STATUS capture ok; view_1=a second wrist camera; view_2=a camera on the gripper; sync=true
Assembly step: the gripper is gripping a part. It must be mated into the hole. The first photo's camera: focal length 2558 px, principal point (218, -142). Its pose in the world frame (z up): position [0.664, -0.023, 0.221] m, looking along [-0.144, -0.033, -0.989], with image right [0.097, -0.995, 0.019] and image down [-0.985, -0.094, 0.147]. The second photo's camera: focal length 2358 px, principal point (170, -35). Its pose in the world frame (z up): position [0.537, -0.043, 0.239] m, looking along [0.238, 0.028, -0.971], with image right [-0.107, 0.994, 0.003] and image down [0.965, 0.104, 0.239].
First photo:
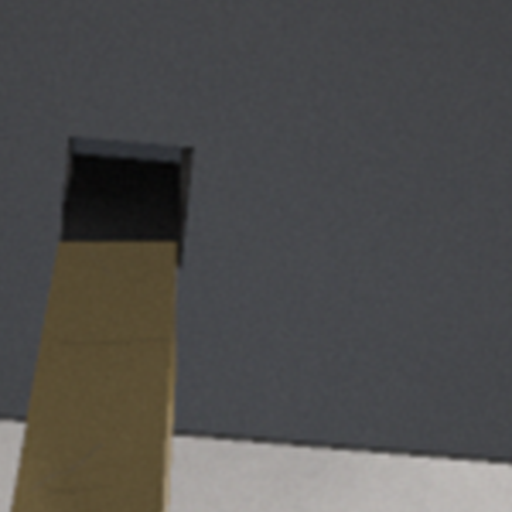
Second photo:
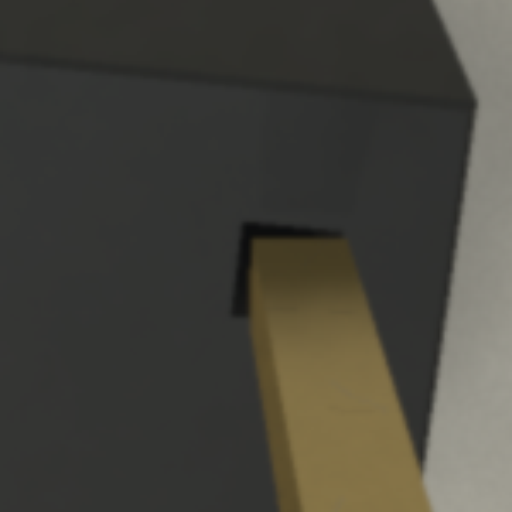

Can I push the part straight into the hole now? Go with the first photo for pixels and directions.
No. Tilt the part's back end 3 degrees toward the camera, pivoting on its tip. Turn it 6 degrees clockwise, as seen from its back end. Shift the part 3.4 mm toward the camera. Then push it straight in.
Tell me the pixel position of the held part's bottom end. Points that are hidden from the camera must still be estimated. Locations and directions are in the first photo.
(117, 296)
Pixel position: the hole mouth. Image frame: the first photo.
(125, 202)
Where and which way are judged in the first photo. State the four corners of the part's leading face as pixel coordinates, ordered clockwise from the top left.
(58, 240), (175, 240), (176, 351), (59, 351)
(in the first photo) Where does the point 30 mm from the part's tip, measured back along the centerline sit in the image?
(96, 490)
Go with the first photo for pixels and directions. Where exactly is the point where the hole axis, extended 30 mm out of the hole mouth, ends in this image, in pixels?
(116, 342)
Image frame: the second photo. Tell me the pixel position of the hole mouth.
(286, 273)
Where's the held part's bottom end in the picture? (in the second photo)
(298, 283)
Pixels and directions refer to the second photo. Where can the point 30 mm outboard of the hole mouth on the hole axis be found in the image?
(306, 418)
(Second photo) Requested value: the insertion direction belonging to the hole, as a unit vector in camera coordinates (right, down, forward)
[0.00, -0.24, 0.97]
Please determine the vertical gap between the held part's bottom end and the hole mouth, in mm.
10.9 mm
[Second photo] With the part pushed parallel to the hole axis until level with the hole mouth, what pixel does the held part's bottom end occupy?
(291, 237)
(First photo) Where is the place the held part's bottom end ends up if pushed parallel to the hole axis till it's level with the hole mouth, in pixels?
(120, 248)
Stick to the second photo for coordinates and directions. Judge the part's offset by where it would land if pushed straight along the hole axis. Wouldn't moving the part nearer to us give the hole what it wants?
No
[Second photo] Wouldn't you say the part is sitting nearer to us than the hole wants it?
Yes
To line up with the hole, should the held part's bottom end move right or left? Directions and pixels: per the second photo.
Left
